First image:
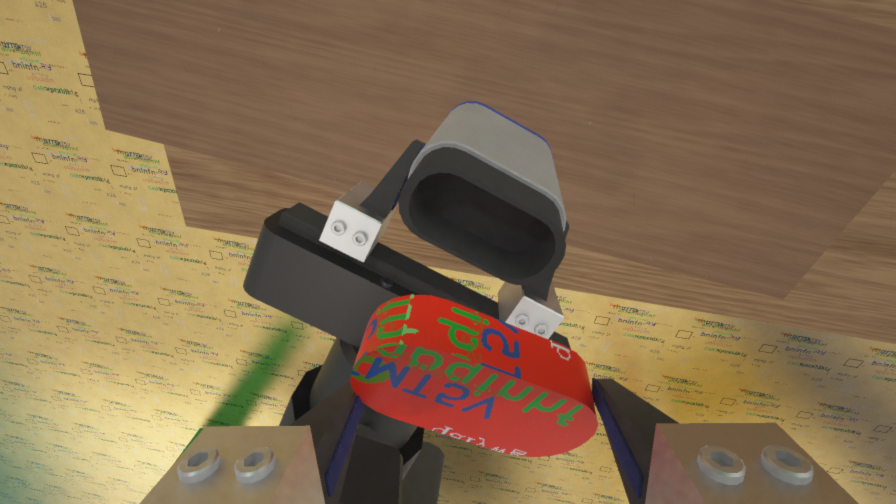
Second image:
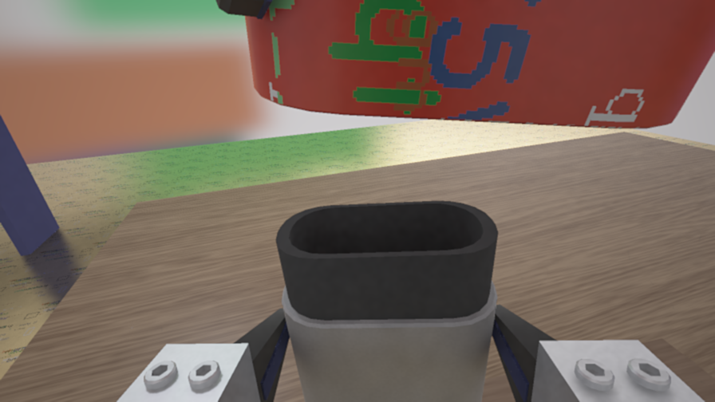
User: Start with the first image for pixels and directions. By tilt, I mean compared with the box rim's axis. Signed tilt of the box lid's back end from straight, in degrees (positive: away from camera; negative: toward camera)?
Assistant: +8°
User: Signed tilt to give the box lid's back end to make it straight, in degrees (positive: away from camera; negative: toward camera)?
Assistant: -8°
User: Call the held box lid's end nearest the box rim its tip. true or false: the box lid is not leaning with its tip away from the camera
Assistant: true
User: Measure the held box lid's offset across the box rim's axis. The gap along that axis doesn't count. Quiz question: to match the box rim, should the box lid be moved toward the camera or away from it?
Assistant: Toward it
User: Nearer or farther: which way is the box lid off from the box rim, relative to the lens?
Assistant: Farther
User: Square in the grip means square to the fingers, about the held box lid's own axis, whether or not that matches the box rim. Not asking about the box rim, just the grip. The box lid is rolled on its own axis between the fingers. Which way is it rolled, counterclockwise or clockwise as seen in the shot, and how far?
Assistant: Clockwise, 28°
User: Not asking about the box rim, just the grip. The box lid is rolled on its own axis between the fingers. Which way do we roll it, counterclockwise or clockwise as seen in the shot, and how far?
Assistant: Counterclockwise, 28°
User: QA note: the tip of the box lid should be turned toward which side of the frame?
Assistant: Right
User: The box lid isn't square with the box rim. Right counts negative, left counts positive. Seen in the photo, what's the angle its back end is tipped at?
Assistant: -4°
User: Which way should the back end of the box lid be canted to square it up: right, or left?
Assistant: It should be canted left.
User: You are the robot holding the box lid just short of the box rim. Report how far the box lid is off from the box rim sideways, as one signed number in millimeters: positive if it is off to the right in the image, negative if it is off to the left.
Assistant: +4.0 mm
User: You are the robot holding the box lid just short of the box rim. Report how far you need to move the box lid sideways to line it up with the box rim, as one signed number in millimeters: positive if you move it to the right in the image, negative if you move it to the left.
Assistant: -4.0 mm
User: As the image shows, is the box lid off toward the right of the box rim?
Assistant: Yes
